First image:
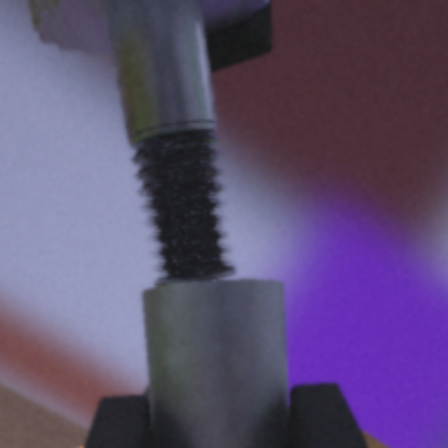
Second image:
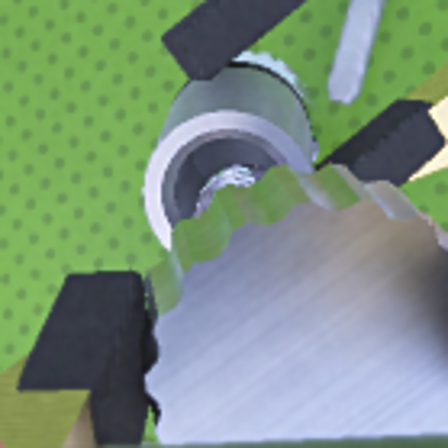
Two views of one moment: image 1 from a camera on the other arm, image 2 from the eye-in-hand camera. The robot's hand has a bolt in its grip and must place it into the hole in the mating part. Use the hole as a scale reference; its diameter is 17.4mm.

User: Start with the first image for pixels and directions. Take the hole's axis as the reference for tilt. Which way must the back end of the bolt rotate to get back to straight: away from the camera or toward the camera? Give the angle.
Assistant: Away from the camera, 10°
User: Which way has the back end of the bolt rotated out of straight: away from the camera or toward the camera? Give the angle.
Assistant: Toward the camera, 10°
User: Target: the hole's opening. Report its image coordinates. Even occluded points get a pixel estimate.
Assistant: [212, 288]
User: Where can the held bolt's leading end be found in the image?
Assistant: [195, 280]
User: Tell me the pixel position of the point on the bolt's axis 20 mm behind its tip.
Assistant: [176, 161]
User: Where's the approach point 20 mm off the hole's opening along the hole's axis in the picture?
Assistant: [205, 173]
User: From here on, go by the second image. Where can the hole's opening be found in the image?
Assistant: [229, 196]
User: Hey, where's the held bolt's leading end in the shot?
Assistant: [245, 212]
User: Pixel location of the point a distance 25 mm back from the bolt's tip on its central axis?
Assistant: [275, 271]
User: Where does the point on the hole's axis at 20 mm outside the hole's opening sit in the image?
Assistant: [222, 245]
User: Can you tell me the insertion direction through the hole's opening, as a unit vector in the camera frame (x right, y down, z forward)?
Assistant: [0.02, -0.47, 0.88]
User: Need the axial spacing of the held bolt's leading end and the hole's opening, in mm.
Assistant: 1.5 mm
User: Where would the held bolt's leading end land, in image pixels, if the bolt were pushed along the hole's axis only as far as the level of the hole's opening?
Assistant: [245, 209]
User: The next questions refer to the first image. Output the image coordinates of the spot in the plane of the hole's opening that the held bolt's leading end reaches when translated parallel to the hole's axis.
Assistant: [196, 289]
